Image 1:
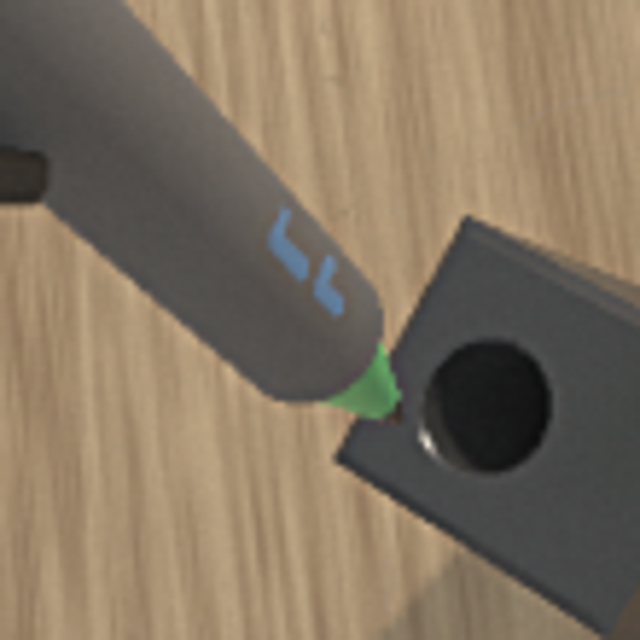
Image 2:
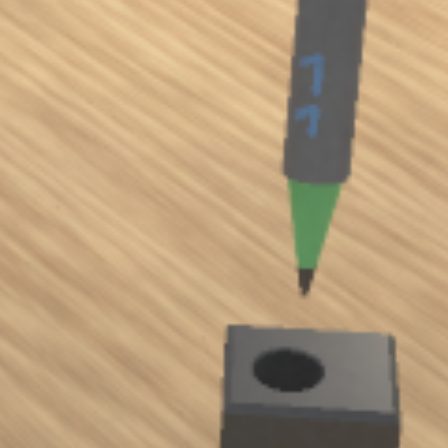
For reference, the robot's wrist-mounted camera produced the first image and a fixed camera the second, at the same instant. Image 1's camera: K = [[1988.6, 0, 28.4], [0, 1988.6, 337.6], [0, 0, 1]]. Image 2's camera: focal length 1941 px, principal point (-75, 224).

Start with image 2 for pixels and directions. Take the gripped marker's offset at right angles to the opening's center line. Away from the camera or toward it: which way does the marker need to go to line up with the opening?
away

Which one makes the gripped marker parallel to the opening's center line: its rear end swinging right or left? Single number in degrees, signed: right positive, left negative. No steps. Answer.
-1

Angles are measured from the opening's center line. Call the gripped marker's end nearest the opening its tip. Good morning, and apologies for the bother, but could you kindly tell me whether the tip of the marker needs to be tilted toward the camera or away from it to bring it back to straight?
Away
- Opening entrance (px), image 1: (483, 407)
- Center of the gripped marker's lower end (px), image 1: (397, 418)
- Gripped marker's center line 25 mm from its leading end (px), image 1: (309, 331)
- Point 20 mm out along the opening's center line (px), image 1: (396, 386)
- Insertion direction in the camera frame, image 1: [0.59, 0.12, 0.80]
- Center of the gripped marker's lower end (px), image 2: (303, 295)
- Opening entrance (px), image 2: (288, 369)
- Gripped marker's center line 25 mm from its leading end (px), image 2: (315, 176)
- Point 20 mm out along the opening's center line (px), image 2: (294, 290)
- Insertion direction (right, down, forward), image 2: [0.04, 0.84, 0.55]
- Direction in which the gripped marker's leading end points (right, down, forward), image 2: [-0.03, 0.94, 0.33]
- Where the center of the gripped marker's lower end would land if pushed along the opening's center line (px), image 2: (297, 377)
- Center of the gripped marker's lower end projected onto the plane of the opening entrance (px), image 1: (486, 436)
